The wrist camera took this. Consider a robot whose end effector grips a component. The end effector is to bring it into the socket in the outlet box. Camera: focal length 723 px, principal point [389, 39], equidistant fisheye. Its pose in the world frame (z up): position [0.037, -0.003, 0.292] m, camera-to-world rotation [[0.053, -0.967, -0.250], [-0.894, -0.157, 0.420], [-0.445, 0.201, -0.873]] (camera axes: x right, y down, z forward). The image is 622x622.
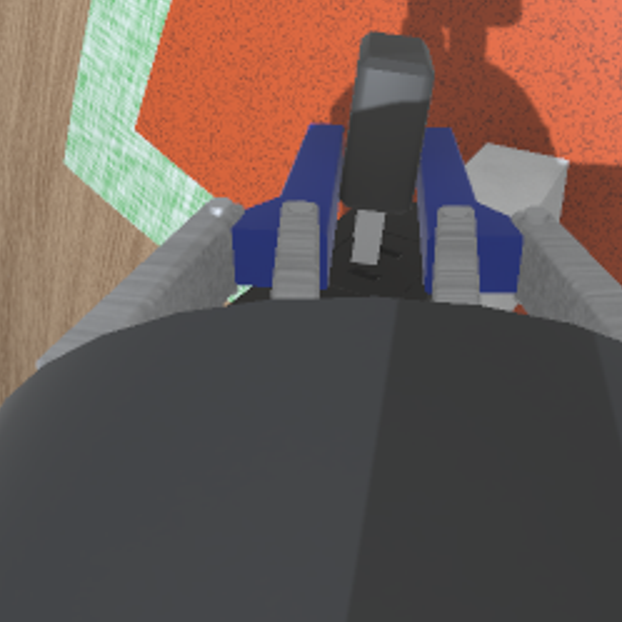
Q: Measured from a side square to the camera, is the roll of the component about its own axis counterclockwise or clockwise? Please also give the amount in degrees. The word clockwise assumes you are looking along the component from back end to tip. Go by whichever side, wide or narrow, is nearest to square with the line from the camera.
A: 3° counterclockwise
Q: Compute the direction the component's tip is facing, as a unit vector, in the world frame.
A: [-0.99, 0.07, 0.07]
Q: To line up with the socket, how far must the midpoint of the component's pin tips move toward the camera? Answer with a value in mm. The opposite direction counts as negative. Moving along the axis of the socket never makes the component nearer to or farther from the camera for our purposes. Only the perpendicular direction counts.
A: 1.2
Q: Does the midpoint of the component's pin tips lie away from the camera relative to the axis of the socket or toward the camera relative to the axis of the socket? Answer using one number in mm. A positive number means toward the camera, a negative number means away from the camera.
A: -1.2
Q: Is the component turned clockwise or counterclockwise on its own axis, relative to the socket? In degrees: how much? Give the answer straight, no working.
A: 27° counterclockwise
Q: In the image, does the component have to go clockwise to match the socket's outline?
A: Yes.
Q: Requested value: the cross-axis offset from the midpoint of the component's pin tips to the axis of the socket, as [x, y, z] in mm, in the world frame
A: [0.0, -3.3, -0.3]
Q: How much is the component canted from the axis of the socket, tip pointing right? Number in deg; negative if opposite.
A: -6
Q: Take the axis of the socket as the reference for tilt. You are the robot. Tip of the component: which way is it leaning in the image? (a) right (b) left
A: b
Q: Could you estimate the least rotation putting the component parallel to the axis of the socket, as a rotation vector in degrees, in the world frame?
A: [0, -4, 4]
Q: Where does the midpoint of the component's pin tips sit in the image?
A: [364, 250]
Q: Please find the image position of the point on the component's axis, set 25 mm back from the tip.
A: [378, 161]
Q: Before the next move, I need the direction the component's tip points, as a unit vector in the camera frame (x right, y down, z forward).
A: [-0.15, 0.97, 0.22]
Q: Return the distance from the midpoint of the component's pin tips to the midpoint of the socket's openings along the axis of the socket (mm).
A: 2.6
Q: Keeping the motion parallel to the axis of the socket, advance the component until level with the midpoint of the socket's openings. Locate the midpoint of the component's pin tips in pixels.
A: [364, 259]
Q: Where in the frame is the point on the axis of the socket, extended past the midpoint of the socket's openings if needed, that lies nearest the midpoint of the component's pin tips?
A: [376, 253]
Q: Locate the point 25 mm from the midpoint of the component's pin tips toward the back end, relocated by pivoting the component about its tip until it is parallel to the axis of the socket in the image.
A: [368, 161]
